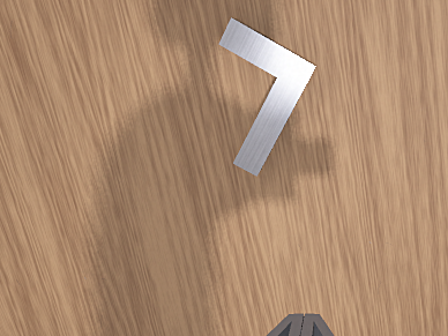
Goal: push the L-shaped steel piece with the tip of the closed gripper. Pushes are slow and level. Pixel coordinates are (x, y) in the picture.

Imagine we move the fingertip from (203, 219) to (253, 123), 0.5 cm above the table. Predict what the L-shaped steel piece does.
It slides along with almost no turn.
